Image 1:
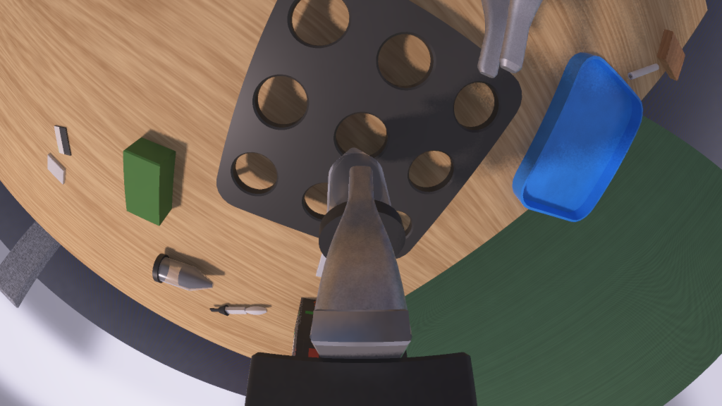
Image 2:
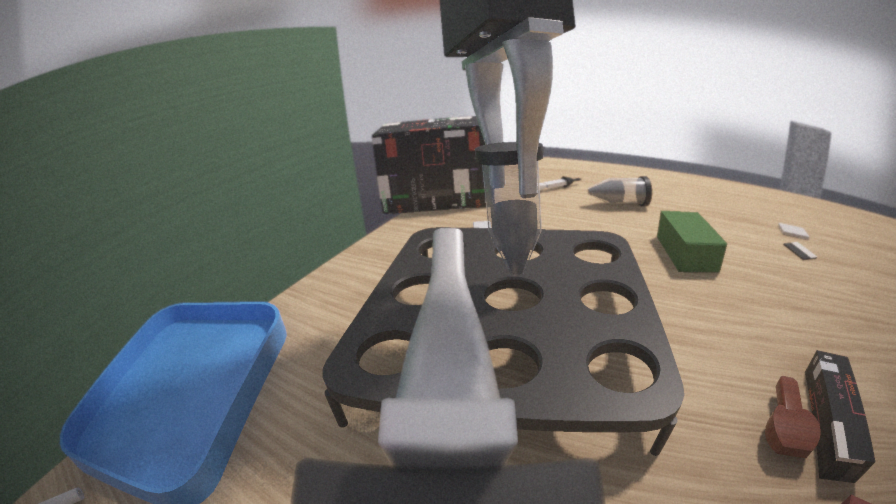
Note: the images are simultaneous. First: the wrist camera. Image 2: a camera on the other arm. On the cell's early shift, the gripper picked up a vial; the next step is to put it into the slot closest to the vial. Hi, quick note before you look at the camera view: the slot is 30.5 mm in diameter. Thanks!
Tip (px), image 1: [353, 152]
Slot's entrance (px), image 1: [361, 138]
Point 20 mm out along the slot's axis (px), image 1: [363, 153]
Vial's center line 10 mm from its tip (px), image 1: [354, 162]
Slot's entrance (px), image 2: [512, 292]
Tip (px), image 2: [517, 273]
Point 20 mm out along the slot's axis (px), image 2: [513, 259]
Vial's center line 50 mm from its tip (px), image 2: [511, 181]
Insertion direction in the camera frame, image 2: [0.08, 0.89, 0.46]
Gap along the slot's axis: 7.4 mm
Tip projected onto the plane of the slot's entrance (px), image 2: [517, 285]
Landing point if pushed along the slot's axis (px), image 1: [353, 147]
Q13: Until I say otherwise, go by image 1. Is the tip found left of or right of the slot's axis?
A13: Left
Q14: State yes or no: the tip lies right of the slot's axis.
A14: No
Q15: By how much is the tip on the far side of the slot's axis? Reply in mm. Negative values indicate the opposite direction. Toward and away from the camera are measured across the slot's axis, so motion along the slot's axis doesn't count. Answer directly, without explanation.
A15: +5.2
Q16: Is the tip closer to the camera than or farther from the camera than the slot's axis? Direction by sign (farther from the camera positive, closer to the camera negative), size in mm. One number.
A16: +5.2
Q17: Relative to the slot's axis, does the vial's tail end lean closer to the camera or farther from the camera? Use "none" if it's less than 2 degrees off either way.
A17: Farther
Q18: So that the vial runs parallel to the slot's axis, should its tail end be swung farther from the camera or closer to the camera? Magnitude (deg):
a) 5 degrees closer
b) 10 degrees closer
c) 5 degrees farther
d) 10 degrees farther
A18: a
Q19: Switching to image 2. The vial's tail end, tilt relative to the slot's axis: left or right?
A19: Left
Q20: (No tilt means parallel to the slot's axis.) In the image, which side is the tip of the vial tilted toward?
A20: Right
